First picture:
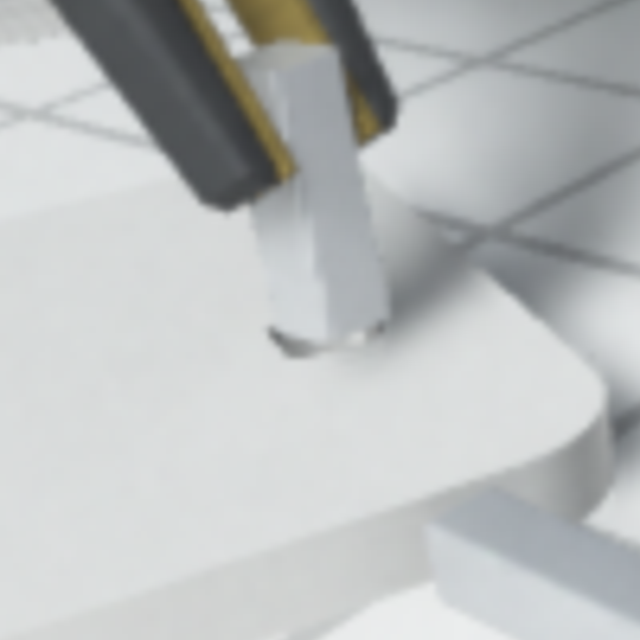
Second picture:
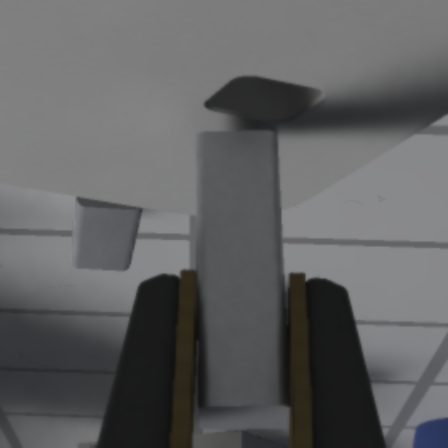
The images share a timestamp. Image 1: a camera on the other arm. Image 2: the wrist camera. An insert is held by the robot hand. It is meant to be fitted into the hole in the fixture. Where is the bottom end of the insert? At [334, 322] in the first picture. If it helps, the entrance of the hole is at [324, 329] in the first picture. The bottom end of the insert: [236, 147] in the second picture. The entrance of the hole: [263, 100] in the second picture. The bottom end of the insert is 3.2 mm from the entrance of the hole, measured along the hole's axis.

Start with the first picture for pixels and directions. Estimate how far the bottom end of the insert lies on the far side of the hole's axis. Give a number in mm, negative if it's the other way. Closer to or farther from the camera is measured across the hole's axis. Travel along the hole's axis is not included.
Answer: -5.7
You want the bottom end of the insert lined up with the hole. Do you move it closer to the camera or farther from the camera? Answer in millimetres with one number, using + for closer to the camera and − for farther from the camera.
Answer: -5.7
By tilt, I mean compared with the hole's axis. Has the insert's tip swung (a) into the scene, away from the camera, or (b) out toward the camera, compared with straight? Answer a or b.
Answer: b
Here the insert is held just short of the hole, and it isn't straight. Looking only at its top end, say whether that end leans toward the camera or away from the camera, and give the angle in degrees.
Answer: Away from the camera, 4°
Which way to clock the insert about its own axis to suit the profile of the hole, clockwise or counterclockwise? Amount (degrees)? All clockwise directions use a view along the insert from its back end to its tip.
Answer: Clockwise, 25°
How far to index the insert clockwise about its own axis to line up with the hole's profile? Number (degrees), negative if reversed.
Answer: 25
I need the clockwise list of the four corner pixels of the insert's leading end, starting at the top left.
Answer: [272, 331], [336, 300], [395, 313], [332, 345]
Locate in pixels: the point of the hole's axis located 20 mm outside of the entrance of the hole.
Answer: [284, 142]
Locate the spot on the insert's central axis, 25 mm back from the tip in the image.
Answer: [281, 73]
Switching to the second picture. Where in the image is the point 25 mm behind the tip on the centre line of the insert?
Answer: [243, 400]
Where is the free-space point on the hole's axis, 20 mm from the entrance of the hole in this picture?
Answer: [263, 301]
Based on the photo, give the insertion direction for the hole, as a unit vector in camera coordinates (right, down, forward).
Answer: [0.04, -0.85, 0.52]
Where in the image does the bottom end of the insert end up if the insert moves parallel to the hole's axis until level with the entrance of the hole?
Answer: [236, 118]
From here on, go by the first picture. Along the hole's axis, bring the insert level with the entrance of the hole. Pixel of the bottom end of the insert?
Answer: [340, 351]
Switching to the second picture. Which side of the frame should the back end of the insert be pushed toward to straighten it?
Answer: Left
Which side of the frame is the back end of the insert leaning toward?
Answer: Right
